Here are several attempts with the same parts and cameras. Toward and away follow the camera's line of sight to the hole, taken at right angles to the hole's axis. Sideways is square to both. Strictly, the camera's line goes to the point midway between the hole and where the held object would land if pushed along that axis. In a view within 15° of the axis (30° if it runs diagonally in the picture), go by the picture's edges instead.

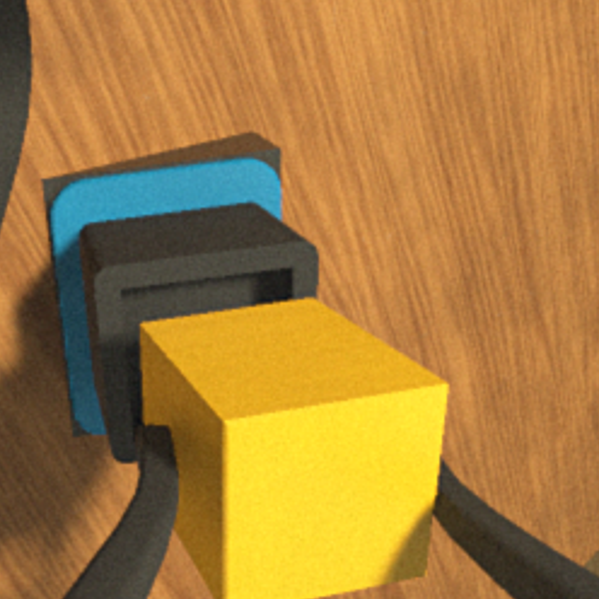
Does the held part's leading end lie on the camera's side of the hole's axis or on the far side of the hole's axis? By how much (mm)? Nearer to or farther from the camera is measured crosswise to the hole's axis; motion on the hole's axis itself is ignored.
camera's side, 3.8 mm
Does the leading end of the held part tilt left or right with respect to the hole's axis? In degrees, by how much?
left, 6 degrees
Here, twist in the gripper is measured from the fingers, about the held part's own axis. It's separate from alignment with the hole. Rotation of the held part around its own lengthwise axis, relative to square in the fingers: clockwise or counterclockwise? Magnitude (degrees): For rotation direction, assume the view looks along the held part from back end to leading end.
counterclockwise, 8 degrees
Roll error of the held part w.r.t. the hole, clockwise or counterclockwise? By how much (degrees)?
clockwise, 2 degrees
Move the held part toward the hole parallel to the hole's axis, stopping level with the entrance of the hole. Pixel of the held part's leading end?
[201, 349]
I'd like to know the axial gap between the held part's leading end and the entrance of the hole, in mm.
28.1 mm

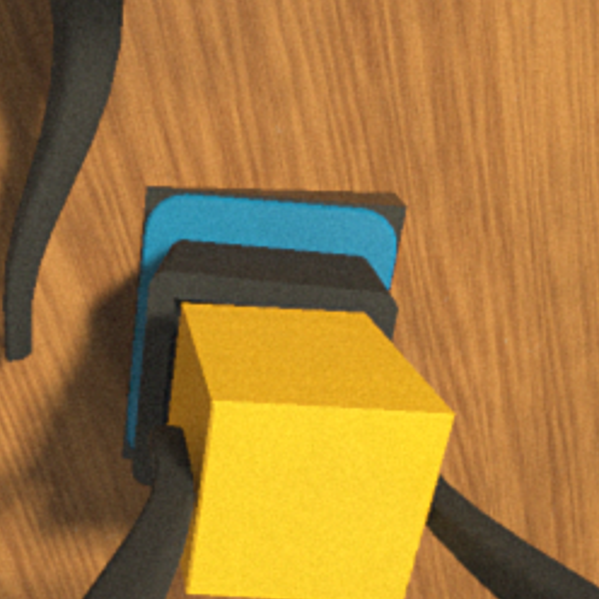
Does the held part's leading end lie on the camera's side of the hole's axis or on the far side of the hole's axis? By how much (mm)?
camera's side, 5.0 mm
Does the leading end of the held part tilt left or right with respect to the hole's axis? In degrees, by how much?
left, 10 degrees
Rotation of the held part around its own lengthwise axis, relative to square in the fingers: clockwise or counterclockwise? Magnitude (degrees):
0 degrees
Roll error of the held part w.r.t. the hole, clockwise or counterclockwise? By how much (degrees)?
0 degrees
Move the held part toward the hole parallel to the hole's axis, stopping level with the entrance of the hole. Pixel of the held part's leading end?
[259, 377]
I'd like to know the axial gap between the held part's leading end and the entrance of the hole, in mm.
9.2 mm

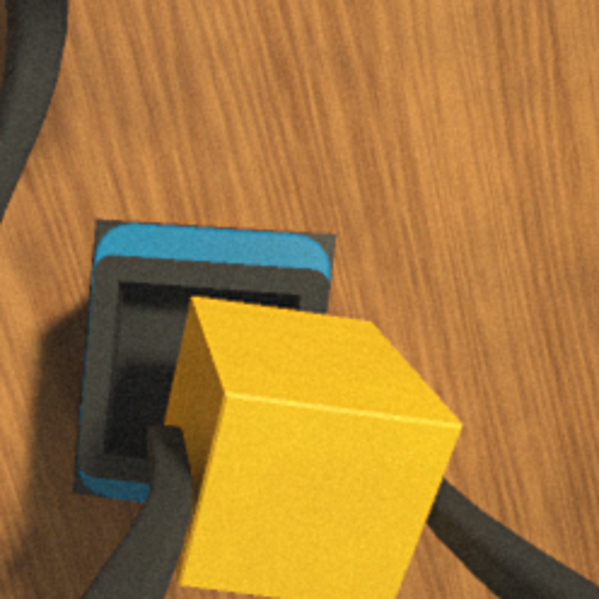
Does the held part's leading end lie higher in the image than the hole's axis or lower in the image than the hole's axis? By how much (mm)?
lower, 2.0 mm
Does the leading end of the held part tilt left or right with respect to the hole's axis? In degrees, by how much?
left, 8 degrees
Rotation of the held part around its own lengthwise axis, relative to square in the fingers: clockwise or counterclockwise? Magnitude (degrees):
clockwise, 5 degrees
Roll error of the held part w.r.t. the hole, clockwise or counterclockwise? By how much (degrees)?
clockwise, 5 degrees
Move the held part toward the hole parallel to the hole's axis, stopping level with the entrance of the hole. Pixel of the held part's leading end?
[257, 385]
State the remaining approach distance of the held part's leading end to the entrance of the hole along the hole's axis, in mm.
Unclear from nearly end-on: roughly 7 to 30 mm. A side view would help.
